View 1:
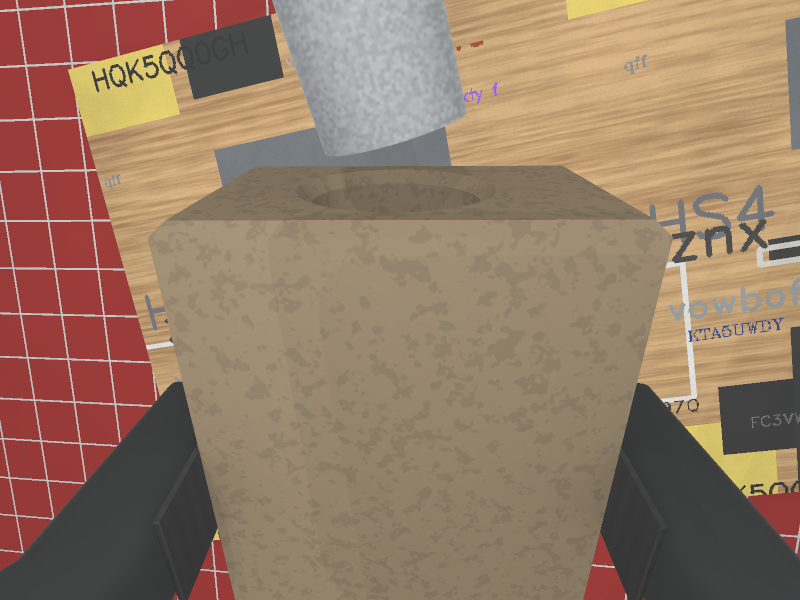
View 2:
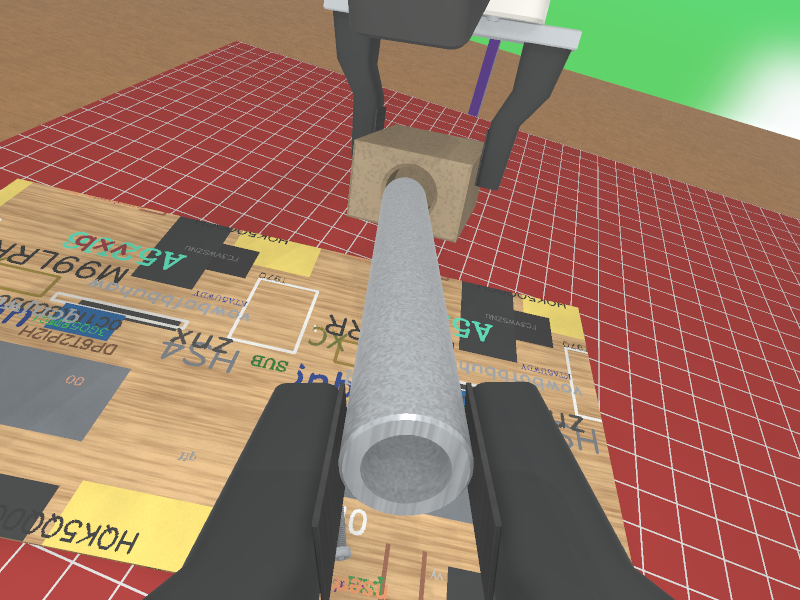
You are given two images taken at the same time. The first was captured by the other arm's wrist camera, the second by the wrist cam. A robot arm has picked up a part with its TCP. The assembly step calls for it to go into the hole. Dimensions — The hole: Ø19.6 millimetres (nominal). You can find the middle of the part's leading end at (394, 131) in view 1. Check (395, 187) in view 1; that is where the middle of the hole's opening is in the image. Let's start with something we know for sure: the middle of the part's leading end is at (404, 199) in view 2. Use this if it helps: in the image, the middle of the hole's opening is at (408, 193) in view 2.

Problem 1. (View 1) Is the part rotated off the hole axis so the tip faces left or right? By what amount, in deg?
15° right

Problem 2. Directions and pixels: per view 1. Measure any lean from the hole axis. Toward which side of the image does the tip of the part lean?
Right

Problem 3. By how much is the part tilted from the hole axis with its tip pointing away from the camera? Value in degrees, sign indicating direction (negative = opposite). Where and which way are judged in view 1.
+2

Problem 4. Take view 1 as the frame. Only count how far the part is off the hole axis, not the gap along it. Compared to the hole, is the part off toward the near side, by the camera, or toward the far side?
Toward the far side, 0.9 mm.
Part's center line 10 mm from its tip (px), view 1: (367, 32)
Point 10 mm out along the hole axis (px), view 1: (395, 92)
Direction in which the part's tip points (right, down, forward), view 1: [0.27, 0.85, 0.45]
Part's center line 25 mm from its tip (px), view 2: (404, 218)
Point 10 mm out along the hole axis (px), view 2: (401, 199)
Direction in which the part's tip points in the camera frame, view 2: [0.01, -0.43, 0.90]
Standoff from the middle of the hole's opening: 6.0 mm
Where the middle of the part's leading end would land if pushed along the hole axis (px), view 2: (408, 195)
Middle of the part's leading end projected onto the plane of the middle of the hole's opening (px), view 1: (395, 185)
